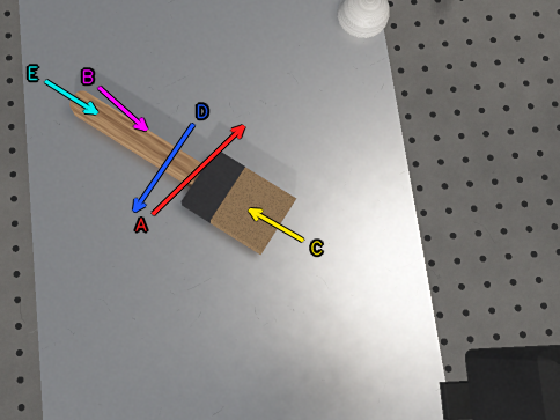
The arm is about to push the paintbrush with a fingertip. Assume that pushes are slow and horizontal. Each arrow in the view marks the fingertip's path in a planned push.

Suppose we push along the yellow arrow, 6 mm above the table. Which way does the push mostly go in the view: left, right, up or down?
left

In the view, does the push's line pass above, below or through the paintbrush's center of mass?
Through it

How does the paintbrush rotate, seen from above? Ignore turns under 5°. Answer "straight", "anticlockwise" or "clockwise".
straight
